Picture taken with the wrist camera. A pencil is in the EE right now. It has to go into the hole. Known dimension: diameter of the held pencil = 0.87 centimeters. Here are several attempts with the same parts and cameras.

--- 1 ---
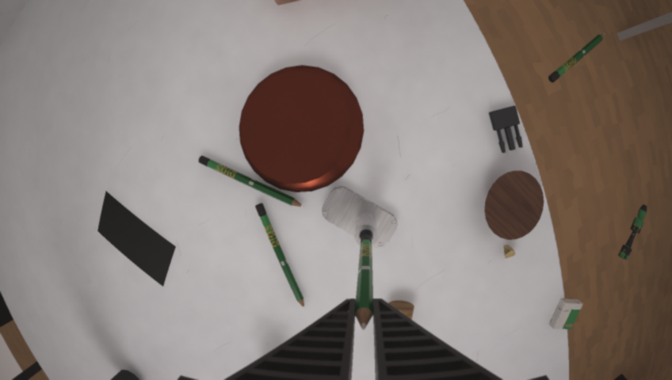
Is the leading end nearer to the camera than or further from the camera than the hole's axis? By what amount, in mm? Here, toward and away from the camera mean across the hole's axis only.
further, 0.7 mm

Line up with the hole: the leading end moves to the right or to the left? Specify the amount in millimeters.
left, 0.1 mm

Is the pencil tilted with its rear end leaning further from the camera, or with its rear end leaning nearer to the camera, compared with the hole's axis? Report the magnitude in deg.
0°

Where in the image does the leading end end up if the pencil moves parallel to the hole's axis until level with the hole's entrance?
[366, 236]

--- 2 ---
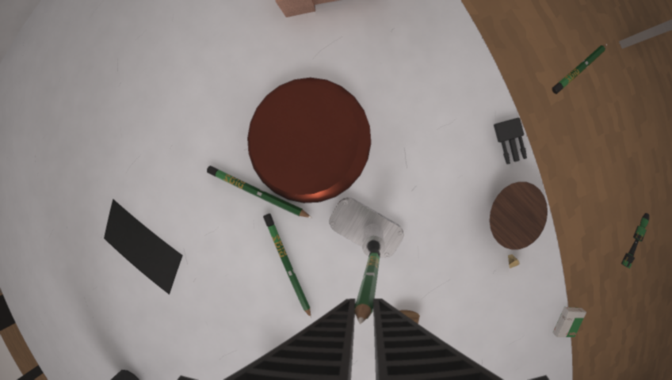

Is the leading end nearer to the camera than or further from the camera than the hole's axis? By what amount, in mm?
further, 3.3 mm

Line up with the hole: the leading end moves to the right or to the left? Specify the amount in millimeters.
left, 0.9 mm

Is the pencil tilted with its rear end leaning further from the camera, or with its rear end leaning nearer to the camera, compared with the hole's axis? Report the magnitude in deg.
nearer, 5°

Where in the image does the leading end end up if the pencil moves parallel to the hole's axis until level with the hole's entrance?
[374, 250]

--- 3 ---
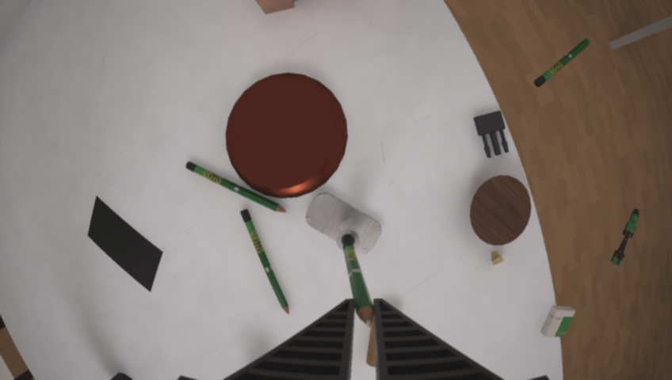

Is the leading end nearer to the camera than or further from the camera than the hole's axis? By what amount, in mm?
further, 3.2 mm

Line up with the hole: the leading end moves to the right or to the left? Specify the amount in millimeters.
left, 0.7 mm

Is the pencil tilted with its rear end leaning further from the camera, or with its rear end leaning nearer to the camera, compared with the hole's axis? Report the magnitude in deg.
nearer, 2°

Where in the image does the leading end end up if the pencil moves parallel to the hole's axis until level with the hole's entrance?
[348, 244]

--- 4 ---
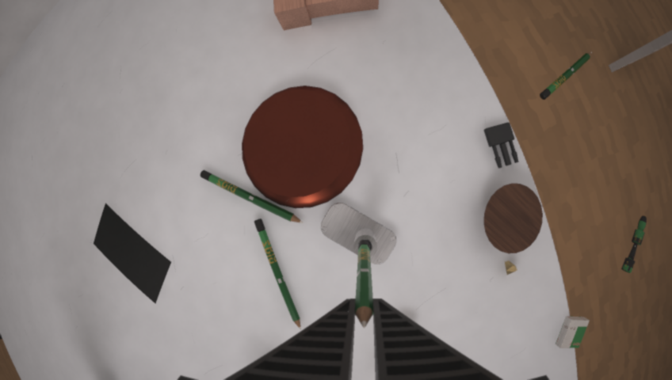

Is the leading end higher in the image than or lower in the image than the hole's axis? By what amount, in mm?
higher, 1.7 mm

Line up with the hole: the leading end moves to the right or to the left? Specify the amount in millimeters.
right, 1.0 mm

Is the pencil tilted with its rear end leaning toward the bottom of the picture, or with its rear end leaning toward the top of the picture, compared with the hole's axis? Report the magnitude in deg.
down, 6°

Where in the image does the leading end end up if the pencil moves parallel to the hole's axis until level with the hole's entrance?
[364, 244]

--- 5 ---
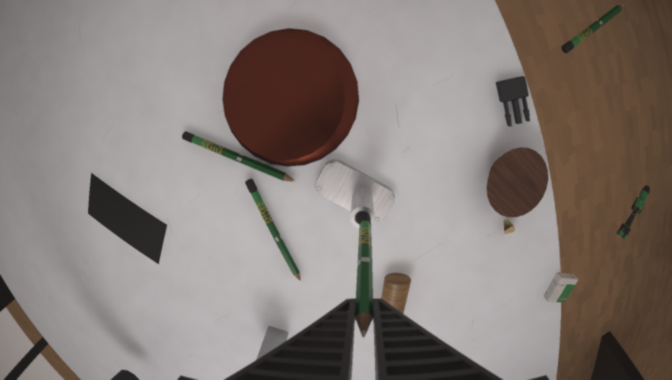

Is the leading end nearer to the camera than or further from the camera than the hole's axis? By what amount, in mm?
further, 0.5 mm

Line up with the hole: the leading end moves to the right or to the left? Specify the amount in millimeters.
left, 2.1 mm

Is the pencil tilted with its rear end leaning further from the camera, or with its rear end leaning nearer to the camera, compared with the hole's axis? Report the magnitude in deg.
nearer, 1°

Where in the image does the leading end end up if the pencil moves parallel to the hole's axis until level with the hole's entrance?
[365, 218]

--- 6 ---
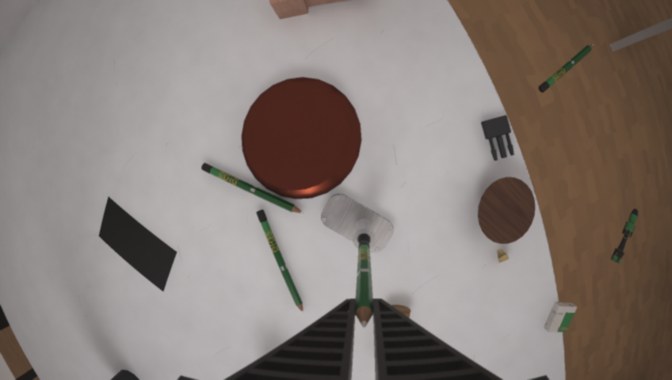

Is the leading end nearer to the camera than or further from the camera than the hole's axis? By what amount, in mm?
0.0 mm

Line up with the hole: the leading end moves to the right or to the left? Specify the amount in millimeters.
0.0 mm

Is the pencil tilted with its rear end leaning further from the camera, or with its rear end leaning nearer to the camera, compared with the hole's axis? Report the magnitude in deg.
0°

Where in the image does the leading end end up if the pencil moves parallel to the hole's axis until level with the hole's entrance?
[363, 239]

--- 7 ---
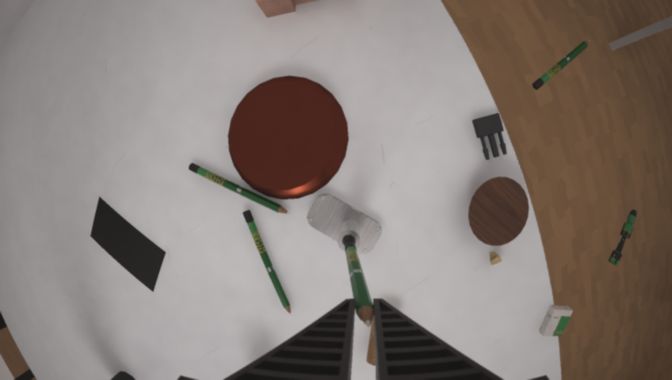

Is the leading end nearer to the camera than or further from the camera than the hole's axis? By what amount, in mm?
further, 1.8 mm

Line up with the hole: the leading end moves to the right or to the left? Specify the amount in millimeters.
left, 1.6 mm

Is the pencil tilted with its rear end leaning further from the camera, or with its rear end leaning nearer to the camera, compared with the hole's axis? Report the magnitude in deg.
nearer, 2°

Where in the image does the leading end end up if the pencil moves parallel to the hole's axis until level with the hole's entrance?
[350, 243]

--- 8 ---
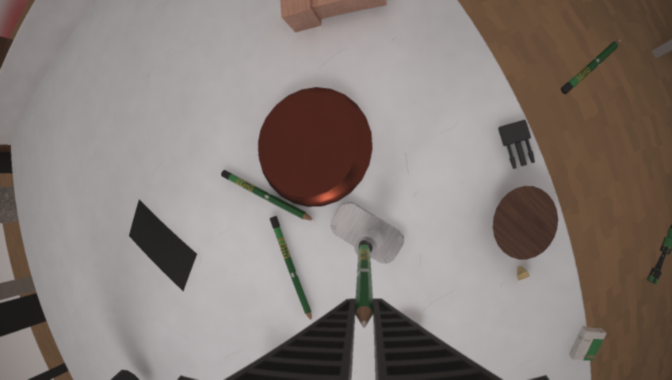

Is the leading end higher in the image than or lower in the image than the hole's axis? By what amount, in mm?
higher, 4.3 mm

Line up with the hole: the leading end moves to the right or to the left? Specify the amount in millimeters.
right, 0.2 mm

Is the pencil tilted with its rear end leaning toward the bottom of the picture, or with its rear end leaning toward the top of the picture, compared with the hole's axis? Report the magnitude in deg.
down, 4°

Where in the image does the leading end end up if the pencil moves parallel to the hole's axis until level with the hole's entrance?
[365, 242]
